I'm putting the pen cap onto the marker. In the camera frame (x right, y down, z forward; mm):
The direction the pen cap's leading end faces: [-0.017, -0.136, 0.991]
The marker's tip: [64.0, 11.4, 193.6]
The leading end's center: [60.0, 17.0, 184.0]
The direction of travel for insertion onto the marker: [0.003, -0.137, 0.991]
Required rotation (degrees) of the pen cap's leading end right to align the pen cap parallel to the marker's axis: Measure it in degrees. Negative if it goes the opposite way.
1
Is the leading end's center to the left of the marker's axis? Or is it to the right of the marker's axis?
left
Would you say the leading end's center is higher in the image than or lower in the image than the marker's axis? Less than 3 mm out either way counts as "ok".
lower
